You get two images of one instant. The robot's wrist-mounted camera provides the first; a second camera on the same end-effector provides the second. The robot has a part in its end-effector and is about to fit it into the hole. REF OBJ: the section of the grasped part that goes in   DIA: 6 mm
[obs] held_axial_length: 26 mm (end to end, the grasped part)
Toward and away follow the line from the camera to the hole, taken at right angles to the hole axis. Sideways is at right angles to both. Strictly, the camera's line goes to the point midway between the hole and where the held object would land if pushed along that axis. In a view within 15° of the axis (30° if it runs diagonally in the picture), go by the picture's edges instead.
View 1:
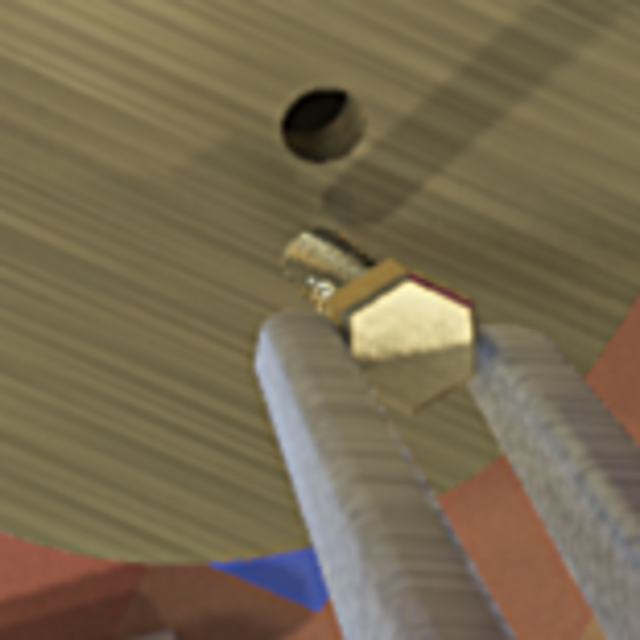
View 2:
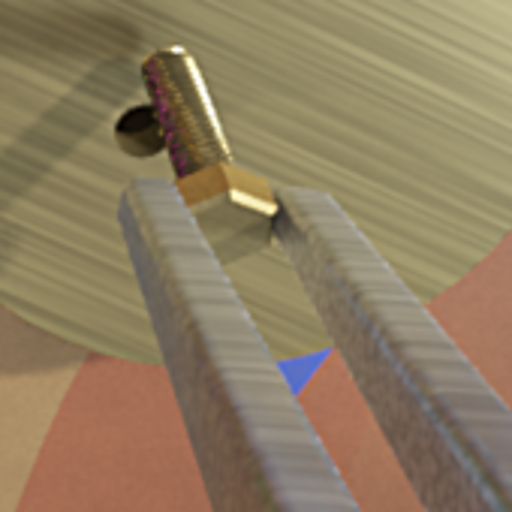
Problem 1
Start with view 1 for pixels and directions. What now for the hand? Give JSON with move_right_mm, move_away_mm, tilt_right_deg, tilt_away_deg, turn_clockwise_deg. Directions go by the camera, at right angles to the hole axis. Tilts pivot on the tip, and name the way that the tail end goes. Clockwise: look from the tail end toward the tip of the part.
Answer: {"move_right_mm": 5.8, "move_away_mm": -8.7, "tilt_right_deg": -7, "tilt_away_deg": 13, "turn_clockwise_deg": 0}

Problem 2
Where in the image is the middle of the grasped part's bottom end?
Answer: [318, 260]

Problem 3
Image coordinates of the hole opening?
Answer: [323, 125]

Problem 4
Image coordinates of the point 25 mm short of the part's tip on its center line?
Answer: [407, 342]

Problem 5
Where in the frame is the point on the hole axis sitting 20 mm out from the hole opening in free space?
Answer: [390, 234]

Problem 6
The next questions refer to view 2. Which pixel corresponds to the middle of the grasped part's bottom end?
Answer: [166, 66]

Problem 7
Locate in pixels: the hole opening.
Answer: [144, 131]

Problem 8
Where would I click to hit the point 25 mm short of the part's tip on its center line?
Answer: [224, 226]

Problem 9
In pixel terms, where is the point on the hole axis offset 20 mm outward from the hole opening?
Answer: [189, 219]

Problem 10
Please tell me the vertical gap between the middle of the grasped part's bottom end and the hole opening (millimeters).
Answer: 4.4 mm

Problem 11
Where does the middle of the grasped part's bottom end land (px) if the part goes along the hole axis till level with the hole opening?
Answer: [157, 50]

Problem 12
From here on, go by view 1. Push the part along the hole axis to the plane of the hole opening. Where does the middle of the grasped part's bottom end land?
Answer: [305, 236]

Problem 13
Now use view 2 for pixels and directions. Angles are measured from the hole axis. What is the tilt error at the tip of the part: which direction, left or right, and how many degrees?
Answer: Right, 7°

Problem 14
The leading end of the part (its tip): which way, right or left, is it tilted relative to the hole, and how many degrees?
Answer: Right, 7°
